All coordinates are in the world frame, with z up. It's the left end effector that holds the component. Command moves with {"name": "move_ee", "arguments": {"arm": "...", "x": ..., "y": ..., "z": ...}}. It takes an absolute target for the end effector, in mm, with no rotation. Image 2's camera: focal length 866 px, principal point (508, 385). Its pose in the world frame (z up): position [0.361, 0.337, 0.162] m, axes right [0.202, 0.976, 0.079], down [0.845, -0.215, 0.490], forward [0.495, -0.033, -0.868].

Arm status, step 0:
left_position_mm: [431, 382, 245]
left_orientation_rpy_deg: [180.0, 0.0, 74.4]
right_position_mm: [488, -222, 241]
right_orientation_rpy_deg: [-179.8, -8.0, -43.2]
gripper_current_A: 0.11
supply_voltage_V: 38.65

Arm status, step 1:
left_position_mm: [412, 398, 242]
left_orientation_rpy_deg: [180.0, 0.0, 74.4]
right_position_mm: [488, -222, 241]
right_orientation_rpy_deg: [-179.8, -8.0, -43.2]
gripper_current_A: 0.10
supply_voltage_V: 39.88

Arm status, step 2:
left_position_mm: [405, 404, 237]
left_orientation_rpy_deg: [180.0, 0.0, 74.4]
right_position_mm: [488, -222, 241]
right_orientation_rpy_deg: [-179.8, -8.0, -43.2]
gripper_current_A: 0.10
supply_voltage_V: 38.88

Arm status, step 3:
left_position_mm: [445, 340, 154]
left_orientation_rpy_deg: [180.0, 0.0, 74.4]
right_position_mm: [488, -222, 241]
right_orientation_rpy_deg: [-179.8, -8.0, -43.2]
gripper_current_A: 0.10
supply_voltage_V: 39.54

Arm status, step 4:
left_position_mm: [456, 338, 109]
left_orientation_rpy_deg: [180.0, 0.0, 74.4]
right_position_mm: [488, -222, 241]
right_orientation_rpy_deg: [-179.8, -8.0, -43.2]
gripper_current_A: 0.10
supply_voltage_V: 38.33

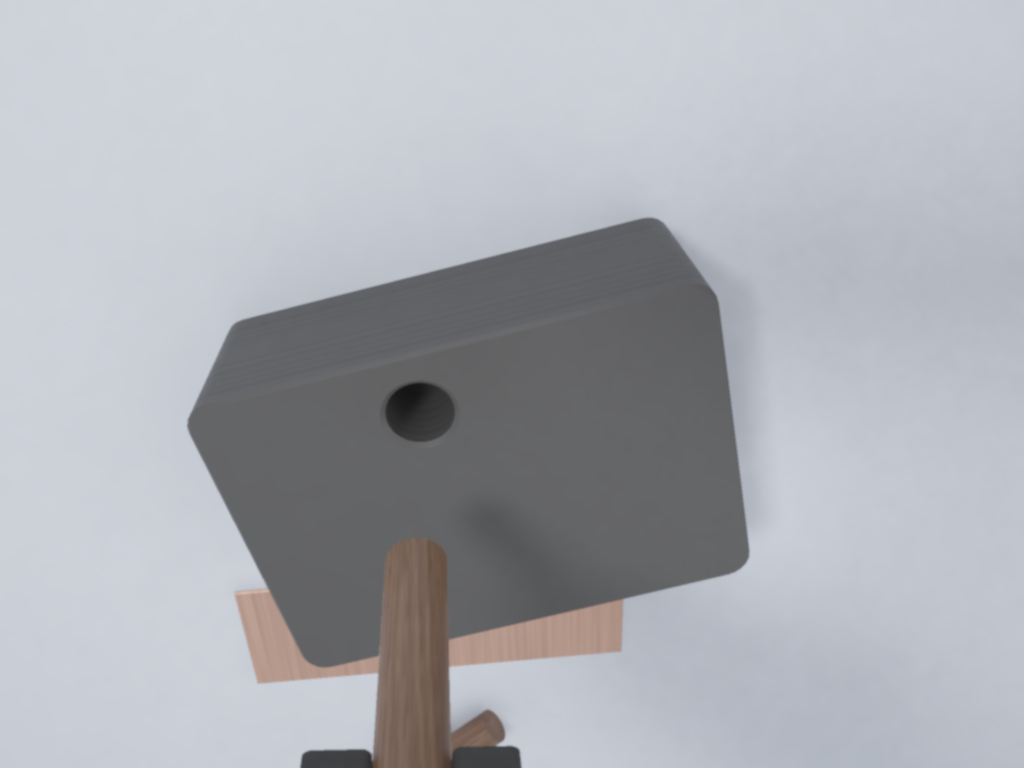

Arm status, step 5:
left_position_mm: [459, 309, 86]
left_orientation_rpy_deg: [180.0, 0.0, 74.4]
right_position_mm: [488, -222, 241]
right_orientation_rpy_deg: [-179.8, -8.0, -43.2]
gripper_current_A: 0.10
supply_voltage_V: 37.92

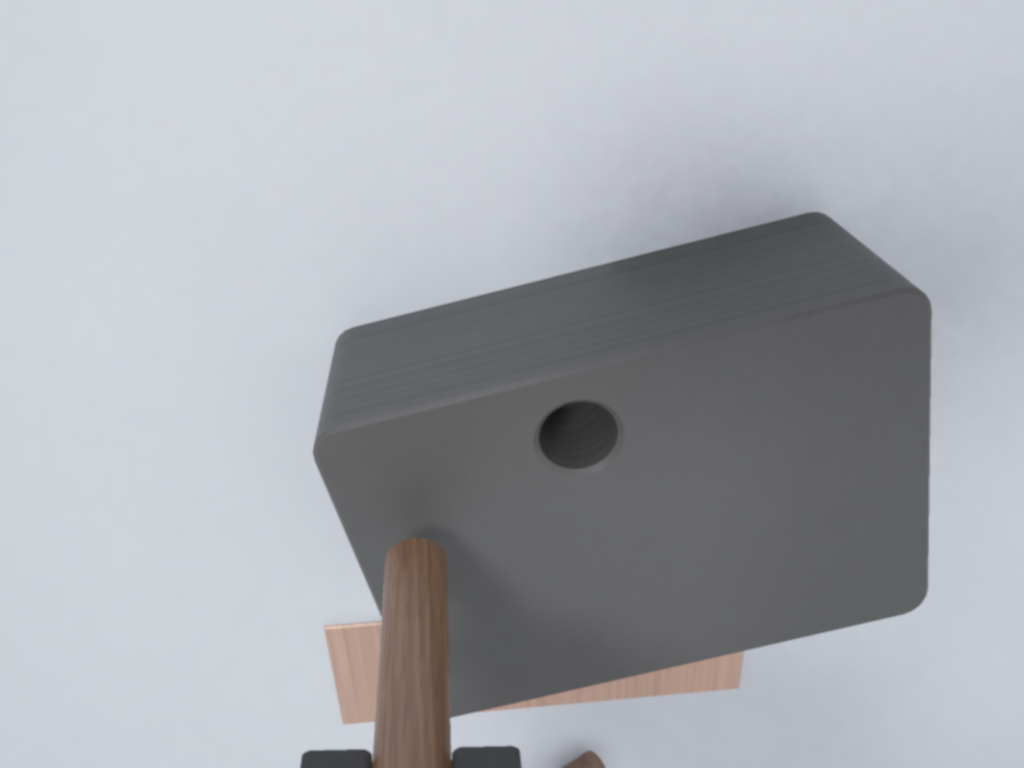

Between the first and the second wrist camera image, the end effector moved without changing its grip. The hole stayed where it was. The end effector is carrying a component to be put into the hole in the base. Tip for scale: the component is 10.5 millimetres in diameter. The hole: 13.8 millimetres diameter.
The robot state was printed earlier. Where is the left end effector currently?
[459, 309, 86]
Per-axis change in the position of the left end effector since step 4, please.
[3, -29, -23]
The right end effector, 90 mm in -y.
{"name": "move_ee", "arguments": {"arm": "right", "x": 488, "y": -312, "z": 241}}
